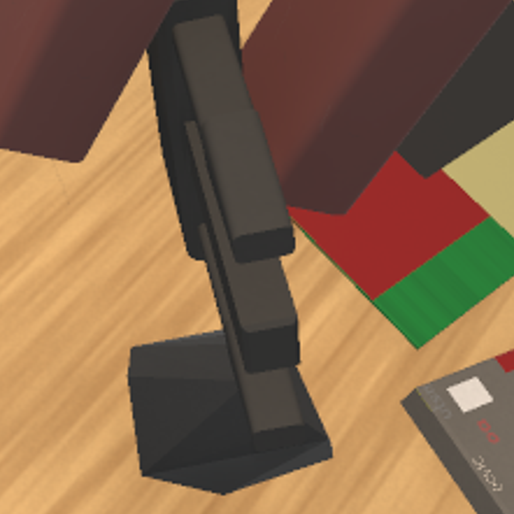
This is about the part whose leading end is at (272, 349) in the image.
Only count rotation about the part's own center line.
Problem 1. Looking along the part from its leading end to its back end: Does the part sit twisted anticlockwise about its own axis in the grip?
Yes
